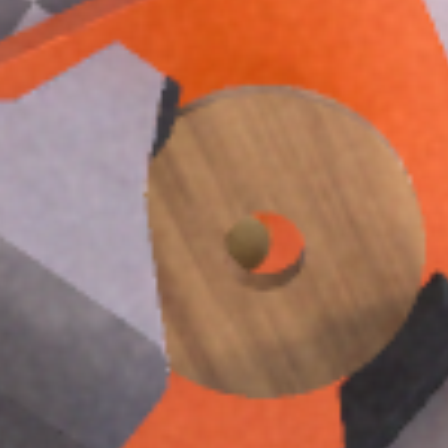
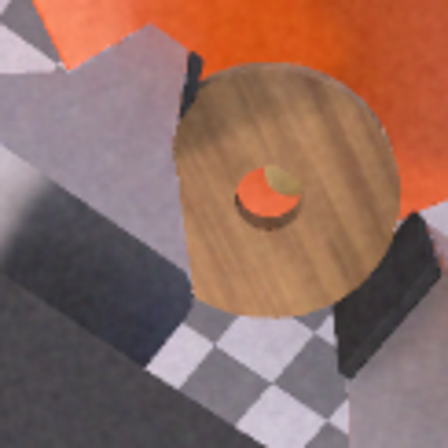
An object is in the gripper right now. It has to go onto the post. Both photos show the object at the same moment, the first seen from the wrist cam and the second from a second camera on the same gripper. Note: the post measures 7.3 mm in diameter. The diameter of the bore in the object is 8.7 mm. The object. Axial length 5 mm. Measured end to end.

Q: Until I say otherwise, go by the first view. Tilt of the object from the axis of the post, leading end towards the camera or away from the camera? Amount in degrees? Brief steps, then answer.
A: Leading end at (264, 236)
10 mm back along its center line: (264, 268)
If it were straight, that would be at (265, 269)
The difference has a component of 1.1 px towards the camera
At about 9.13 px/mm, that's 1.1 / 9.13 = 0.1 mm
Its rear end leans asin(0.1 / 10) = 1° that way, so its leading end points away from the camera
=> Away, 1 degree

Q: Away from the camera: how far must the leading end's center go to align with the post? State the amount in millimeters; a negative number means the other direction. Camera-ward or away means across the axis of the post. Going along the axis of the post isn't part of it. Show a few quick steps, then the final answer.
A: The first view: leading end at (264, 236), post at (237, 243)
The second view: leading end at (269, 186), post at (291, 170)
Let g be the gap along the axis, d the offset away from the first view's camera, and s the offset to the right in the first view
s ≈ 3.0 mm
In the first view it looks -0.8 mm out along the axis: 0.34 g + 0.94 d - 0.02 s = -0.8
In the second view it looks 2.0 mm out along the axis: 0.31 g - 0.95 d = 2.0
Solving: g = 1.9 mm, d = -1.5 mm
=> 1.5

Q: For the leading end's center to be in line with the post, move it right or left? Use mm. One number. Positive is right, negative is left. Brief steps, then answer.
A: Leading end at (264, 236), post at (237, 243)
Gap along the axis ≈ 1.9 mm
Pushed straight on, it lands at (264, 230)
Its miss has a component of 26.9 px right
Scale that way ≈ 9.12 px/mm
Offset = 26.9 / 9.12 = 2.9 mm
=> -2.9

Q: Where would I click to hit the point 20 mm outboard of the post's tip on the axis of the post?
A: (236, 313)

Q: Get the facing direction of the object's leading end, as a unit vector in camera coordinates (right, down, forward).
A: [0.00, -0.35, 0.94]

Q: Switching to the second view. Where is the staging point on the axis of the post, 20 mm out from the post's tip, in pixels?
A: (291, 222)

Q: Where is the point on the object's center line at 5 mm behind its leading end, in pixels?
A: (269, 198)

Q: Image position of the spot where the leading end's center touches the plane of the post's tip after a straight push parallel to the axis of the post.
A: (269, 181)

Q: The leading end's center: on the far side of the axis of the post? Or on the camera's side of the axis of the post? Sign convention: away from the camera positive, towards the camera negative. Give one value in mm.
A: 1.6

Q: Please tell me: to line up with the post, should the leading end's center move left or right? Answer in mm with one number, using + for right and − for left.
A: 2.9

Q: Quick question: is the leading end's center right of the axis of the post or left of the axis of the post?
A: Left
